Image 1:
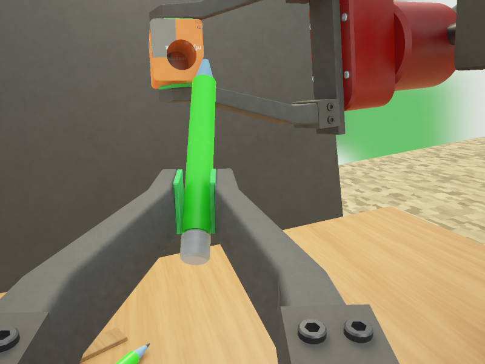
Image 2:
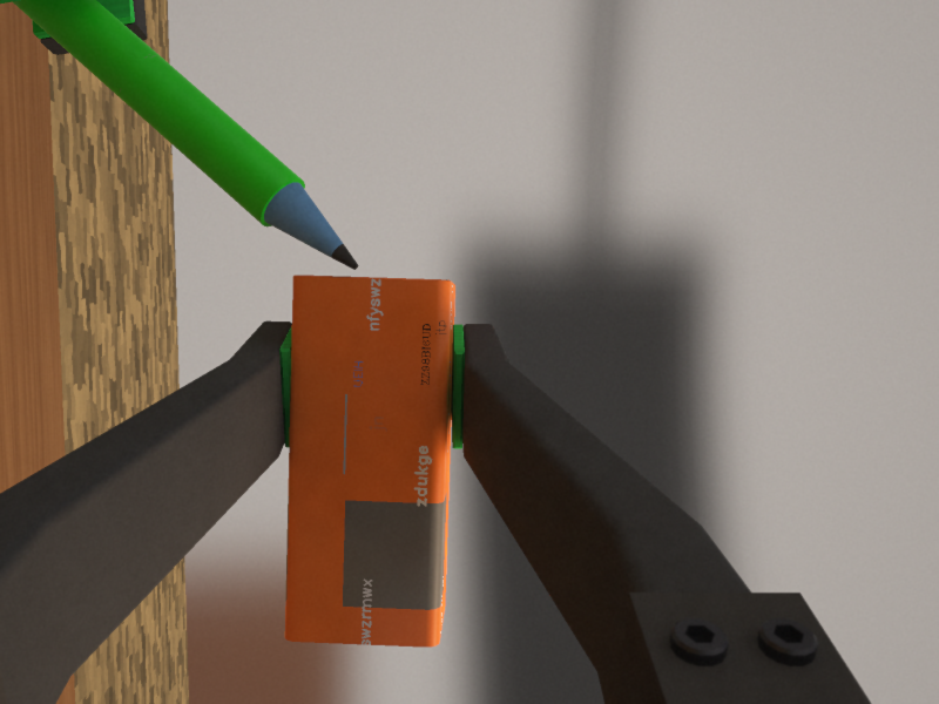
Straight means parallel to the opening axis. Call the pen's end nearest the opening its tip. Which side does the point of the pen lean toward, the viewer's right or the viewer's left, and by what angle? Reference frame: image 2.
The viewer's right, 47°
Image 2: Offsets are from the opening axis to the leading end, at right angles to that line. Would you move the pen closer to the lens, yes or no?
No
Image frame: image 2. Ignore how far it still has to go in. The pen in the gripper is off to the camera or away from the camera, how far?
To the camera, 11 mm.
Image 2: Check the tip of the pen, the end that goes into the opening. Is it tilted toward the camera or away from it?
Toward the camera
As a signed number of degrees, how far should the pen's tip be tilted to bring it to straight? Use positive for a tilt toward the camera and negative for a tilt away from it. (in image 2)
-24°
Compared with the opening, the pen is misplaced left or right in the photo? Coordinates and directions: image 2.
Left
